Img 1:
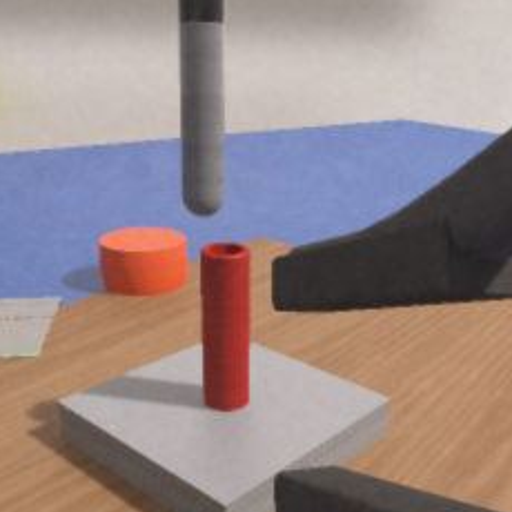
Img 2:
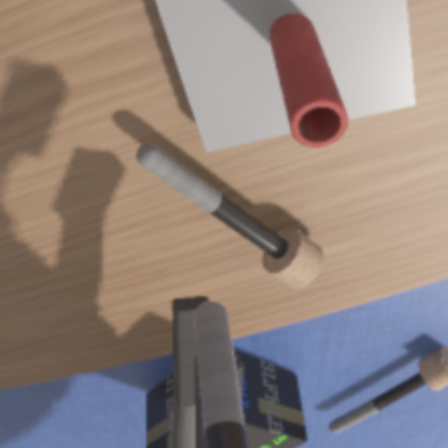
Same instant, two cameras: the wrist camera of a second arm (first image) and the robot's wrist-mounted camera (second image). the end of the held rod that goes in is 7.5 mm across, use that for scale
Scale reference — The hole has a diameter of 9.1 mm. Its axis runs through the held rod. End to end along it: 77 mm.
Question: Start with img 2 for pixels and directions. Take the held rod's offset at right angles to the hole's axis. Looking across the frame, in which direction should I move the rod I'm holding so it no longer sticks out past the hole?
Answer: To the right.

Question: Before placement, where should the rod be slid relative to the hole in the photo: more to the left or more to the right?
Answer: It should be slid more to the right.

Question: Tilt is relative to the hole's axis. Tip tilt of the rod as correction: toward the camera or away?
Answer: As correction, the tip should be tilted 2° toward the camera.

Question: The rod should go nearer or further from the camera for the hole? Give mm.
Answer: Nearer, 29.7 mm.

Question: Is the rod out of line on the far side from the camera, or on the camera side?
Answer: On the far side from the camera, 29.7 mm.

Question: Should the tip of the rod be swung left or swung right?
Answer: It should be swung right.

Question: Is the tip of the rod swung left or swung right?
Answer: It's swung left.

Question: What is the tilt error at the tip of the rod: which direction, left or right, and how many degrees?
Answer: Left, 3°
